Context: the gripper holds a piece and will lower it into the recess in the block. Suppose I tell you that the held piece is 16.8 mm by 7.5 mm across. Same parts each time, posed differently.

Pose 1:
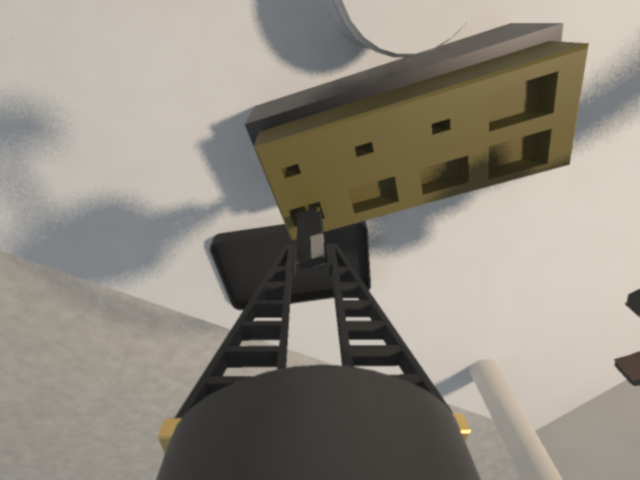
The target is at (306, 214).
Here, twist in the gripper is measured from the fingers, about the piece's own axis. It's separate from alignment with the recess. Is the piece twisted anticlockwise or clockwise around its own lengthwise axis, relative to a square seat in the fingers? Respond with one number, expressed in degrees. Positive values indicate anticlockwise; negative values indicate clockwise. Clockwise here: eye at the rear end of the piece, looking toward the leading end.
18
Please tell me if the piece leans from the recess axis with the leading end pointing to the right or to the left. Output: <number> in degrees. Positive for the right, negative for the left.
0
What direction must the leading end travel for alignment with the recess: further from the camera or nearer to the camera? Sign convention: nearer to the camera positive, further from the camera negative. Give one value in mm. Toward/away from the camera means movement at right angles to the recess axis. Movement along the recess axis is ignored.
-0.6
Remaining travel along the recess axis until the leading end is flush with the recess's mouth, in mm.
0.2 mm

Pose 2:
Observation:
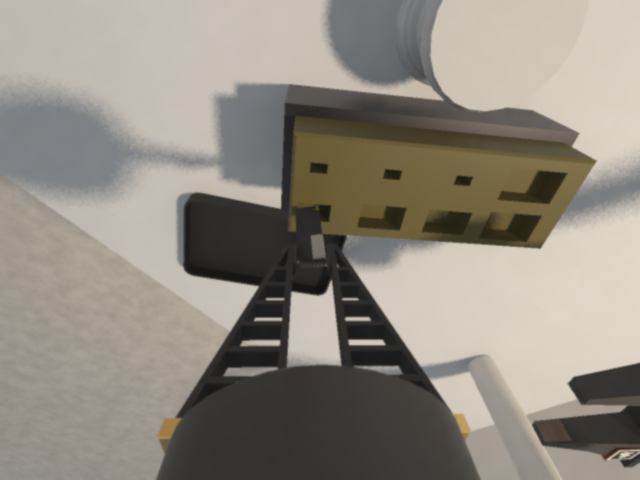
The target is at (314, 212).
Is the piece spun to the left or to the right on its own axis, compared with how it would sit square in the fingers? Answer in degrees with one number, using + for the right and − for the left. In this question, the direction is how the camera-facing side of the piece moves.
-8
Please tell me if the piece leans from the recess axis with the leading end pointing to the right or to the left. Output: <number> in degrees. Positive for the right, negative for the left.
-3
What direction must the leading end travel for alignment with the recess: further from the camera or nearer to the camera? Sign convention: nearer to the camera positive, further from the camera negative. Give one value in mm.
-2.2
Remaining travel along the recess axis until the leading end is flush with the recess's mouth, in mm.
0.7 mm

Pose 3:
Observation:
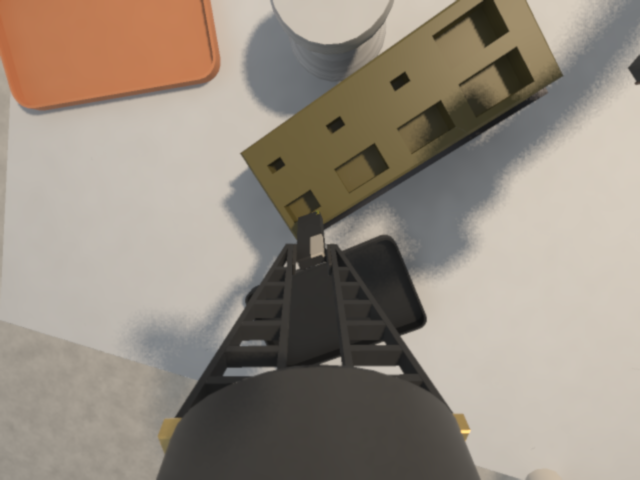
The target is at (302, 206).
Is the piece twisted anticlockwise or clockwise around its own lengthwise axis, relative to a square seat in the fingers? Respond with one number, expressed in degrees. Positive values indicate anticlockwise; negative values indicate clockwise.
22
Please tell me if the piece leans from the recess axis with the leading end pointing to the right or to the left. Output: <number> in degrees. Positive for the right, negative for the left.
-7
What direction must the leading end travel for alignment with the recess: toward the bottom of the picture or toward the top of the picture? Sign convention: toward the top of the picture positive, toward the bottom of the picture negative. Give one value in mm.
8.1
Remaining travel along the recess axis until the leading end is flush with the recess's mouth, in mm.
Can't tell exactly when looking along the axis: about 0 to 10 mm. A side view would settle it.

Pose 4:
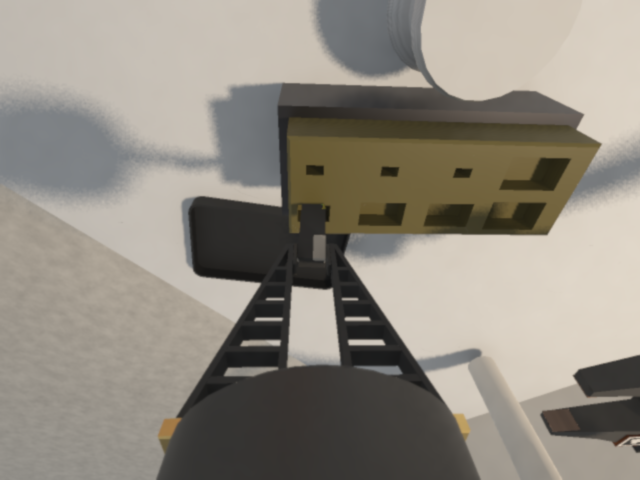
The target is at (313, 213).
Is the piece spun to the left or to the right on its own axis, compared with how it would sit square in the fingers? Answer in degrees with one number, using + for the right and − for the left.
0
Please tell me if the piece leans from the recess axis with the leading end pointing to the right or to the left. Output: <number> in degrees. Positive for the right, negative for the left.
2
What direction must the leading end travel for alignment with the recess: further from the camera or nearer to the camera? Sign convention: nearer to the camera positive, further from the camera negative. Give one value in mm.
-5.8
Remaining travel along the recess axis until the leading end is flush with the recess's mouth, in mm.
0.5 mm

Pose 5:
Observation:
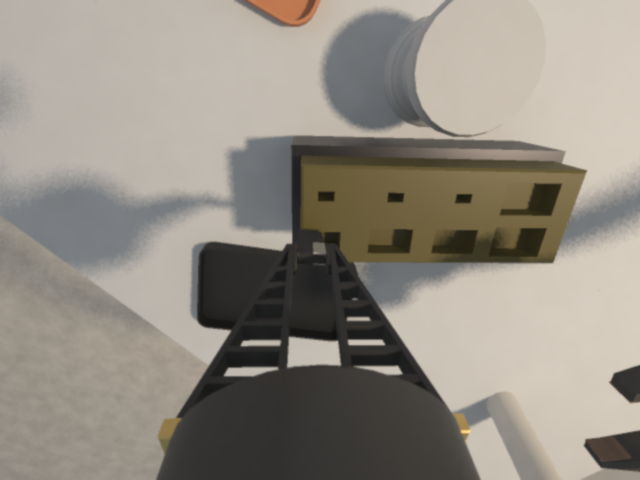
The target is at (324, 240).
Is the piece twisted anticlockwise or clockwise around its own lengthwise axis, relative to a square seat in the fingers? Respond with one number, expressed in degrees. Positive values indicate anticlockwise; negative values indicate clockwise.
-2
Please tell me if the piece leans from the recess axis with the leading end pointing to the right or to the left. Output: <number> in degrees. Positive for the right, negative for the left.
-1
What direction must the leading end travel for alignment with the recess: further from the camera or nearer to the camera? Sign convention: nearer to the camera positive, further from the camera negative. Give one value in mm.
-6.9
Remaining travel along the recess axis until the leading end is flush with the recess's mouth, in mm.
1.5 mm

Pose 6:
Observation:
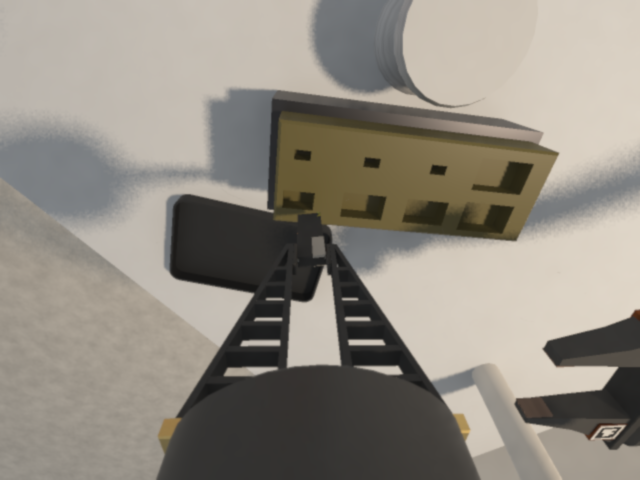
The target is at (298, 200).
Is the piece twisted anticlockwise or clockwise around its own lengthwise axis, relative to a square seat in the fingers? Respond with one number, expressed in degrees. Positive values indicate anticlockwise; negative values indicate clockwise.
7
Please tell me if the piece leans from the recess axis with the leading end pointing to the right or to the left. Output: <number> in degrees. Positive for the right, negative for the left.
-1
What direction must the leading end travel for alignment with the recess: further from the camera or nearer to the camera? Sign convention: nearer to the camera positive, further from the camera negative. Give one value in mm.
7.1
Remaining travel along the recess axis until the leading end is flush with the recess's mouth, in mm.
15.2 mm

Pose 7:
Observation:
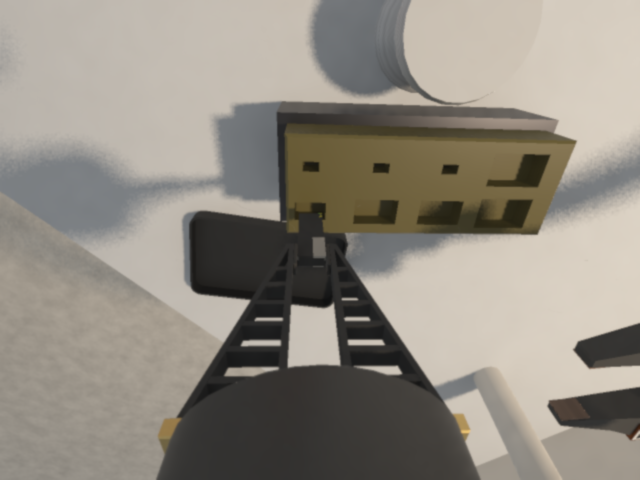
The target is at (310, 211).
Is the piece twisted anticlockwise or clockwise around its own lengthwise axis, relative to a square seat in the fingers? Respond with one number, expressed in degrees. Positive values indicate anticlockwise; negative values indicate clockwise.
0
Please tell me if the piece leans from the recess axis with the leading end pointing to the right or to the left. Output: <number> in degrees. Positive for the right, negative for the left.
0
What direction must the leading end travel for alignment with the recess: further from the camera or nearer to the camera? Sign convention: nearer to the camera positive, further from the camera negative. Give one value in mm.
0.0
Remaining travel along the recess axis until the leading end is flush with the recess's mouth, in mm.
10.8 mm

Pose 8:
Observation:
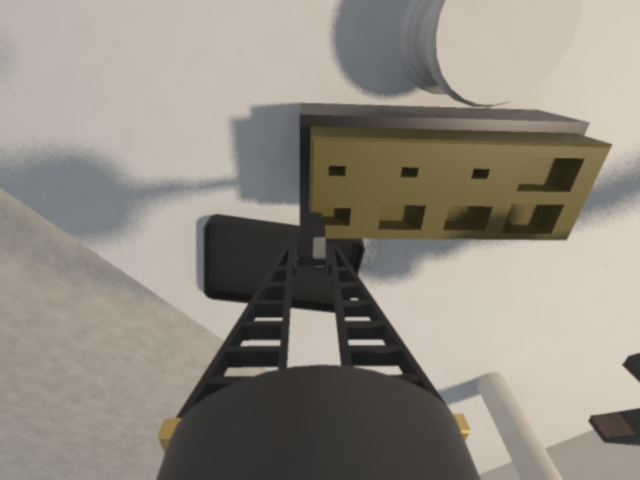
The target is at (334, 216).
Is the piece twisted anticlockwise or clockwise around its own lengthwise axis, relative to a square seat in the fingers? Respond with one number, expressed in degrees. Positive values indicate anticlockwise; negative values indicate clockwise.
0
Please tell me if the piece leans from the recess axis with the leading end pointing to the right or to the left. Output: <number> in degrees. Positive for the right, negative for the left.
2
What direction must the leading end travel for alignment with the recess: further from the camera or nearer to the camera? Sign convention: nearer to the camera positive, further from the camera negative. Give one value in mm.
-2.3
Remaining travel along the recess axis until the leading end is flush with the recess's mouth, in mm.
1.0 mm
